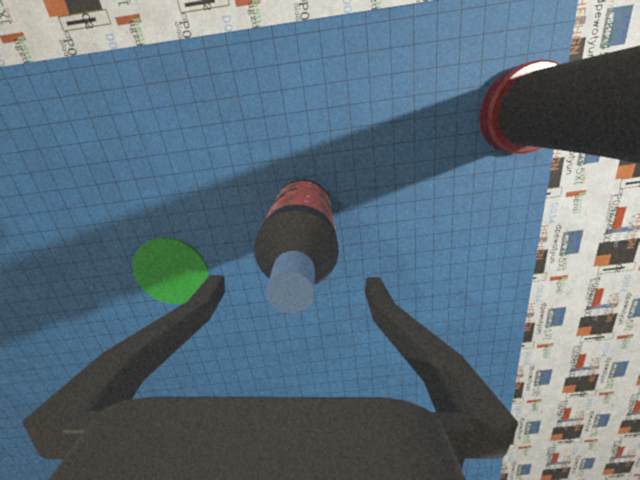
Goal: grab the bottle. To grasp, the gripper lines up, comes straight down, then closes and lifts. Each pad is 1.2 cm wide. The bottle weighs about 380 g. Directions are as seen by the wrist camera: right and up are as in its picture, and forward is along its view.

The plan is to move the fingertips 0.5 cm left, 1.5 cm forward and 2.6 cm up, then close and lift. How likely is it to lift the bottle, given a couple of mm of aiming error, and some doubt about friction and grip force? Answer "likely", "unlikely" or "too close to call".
unlikely

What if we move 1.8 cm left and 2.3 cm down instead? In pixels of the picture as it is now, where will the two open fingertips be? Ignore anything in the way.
(192, 324) and (333, 325)

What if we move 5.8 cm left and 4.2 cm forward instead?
(162, 275) and (274, 276)

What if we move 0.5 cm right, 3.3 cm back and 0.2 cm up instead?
(211, 291) and (387, 293)

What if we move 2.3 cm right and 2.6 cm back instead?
(255, 292) and (421, 294)
